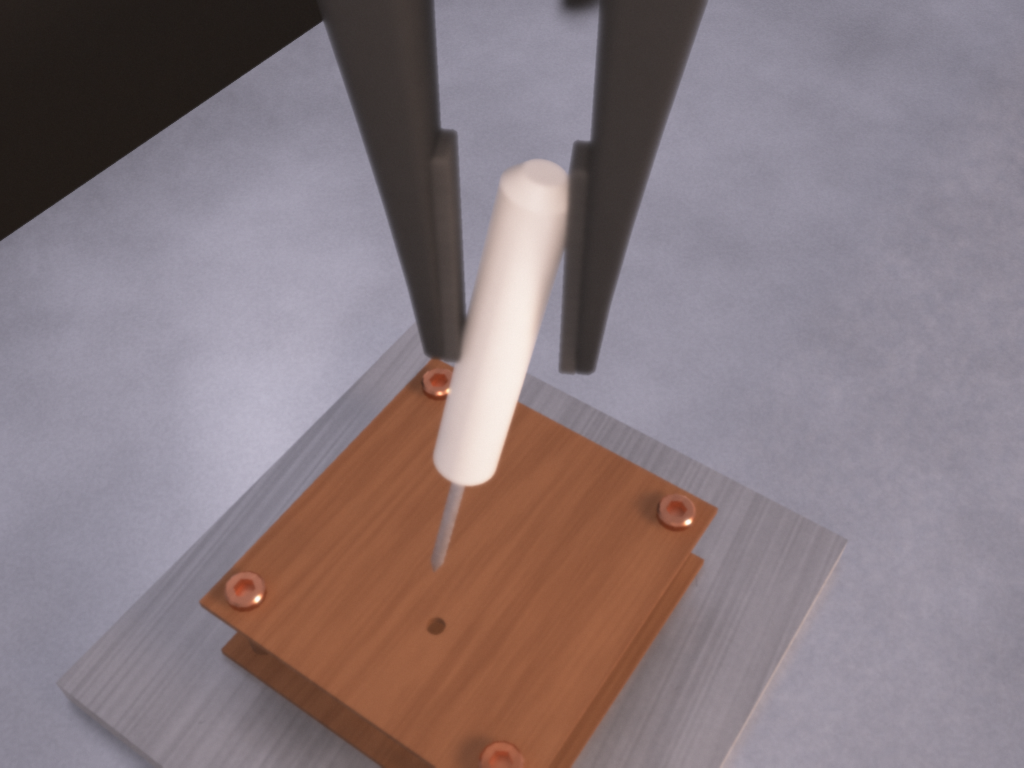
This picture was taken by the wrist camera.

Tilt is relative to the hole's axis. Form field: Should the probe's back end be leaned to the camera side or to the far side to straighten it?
The back end should be leaned 3° to the camera side.
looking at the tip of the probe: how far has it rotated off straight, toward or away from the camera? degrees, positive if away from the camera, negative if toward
-3°
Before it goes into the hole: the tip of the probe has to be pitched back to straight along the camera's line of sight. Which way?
Away from the lens
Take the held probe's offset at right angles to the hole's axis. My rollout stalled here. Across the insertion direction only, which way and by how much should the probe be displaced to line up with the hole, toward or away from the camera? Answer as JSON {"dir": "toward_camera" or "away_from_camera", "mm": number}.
{"dir": "toward_camera", "mm": 2}
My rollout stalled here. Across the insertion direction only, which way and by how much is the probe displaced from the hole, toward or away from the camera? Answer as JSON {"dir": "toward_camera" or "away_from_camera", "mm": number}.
{"dir": "away_from_camera", "mm": 2}
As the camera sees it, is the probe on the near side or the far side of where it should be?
the far side
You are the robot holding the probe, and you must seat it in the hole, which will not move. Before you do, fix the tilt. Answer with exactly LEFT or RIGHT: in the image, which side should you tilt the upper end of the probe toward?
LEFT
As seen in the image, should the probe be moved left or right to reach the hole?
Left
